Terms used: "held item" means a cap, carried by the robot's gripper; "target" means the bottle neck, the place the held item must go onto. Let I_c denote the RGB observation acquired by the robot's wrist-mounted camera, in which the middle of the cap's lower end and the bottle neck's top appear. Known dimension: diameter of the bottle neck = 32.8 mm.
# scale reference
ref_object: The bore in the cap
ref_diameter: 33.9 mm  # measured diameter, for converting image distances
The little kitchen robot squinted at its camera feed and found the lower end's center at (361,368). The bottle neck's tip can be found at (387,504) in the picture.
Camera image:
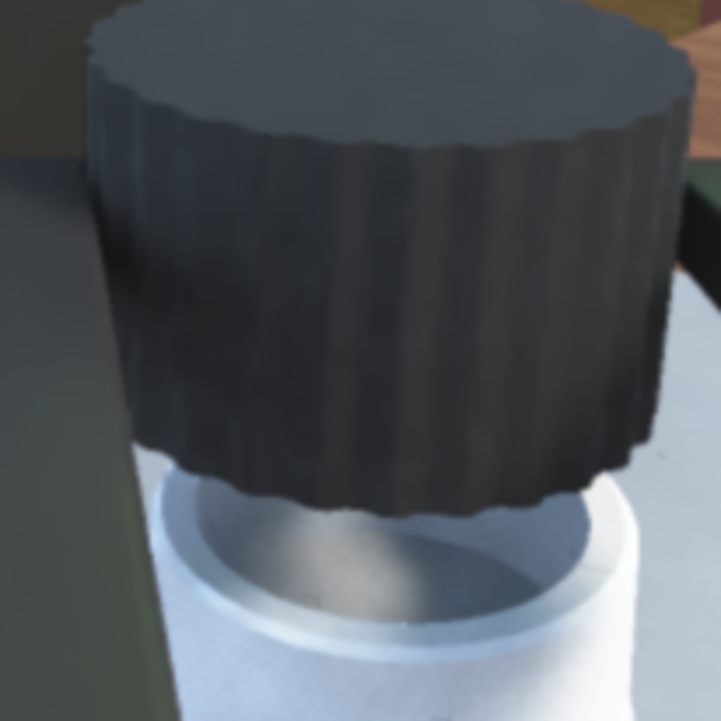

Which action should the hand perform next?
Swing the cap's top 3° to the left, pivoting on its lower end. Move the cap 2 mm to the right and 3 mm nearer to the camera. Then push it straight on.
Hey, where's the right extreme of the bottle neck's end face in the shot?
(625,517)
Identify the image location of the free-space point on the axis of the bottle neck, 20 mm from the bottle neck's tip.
(388,242)
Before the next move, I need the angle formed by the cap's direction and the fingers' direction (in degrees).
90
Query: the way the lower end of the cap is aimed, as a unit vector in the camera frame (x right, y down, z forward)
[0.01, 0.95, 0.31]
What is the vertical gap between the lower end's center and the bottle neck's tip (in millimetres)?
9
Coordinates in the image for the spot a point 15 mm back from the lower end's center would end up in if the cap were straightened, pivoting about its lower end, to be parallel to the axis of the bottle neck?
(361,169)
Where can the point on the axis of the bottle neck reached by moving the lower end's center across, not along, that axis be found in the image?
(388,390)
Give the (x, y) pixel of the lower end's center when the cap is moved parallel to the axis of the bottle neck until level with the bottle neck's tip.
(361,480)
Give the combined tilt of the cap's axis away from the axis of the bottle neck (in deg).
4
